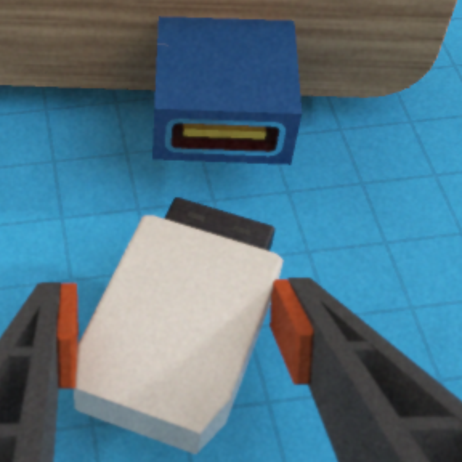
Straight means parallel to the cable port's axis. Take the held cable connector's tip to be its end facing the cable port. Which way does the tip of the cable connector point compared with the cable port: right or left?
Right
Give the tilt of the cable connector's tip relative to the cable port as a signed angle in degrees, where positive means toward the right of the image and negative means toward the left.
+18.7°
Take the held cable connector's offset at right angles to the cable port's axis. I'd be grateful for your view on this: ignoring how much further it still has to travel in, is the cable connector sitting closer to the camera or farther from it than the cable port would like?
farther
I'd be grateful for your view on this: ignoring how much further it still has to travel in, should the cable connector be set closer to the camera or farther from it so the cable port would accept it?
closer
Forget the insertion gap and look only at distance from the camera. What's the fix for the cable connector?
Move it toward the camera.
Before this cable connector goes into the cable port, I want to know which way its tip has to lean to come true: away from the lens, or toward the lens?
Toward the lens
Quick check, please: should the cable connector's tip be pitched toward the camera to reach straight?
Yes
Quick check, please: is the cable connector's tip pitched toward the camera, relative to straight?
No
